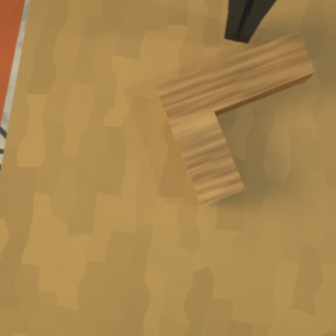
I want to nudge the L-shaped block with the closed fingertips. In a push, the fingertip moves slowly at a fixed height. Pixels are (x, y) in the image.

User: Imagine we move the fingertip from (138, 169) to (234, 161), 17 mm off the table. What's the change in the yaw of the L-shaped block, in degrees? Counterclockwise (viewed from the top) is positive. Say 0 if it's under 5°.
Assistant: 31
